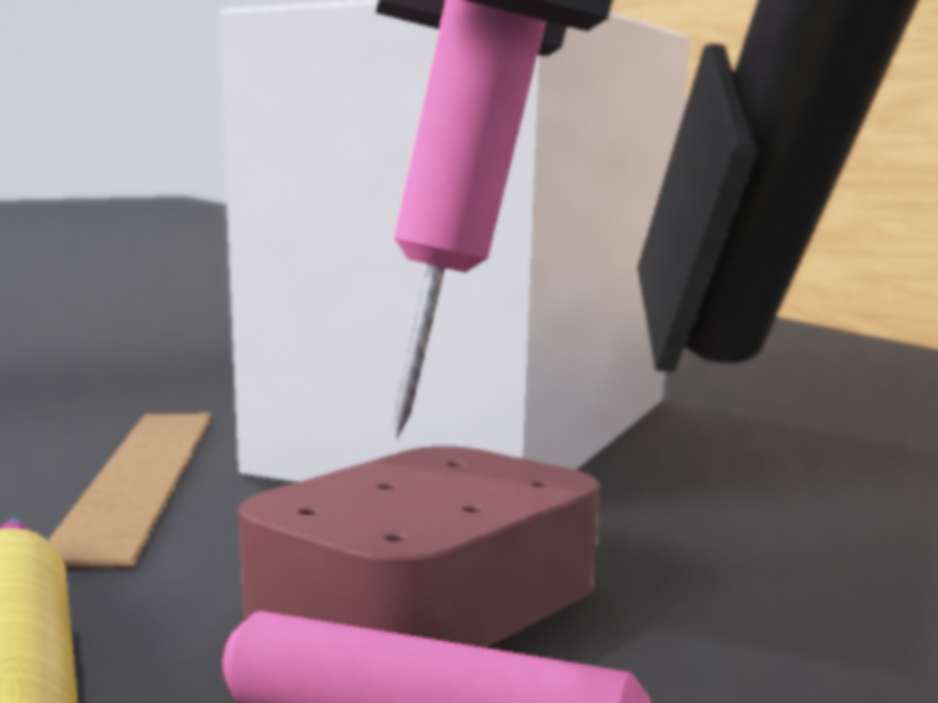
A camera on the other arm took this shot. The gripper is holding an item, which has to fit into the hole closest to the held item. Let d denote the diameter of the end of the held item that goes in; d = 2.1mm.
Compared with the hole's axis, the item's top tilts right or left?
right
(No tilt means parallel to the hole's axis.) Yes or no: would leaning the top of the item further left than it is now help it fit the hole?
yes
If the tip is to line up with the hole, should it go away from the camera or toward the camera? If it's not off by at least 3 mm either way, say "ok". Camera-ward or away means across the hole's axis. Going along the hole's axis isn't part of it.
ok
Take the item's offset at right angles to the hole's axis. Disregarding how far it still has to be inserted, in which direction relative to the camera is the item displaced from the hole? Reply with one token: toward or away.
toward
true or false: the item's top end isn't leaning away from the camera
false
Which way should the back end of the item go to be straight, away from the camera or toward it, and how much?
Toward the camera, 5 degrees.
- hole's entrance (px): (395, 537)
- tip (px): (396, 438)
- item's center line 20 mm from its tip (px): (437, 262)
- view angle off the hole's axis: 70 deg
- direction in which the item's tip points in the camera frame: [-0.22, 0.95, 0.24]
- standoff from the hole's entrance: 12 mm
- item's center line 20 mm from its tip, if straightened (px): (396, 258)
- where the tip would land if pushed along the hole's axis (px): (396, 541)
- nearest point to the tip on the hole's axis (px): (395, 435)
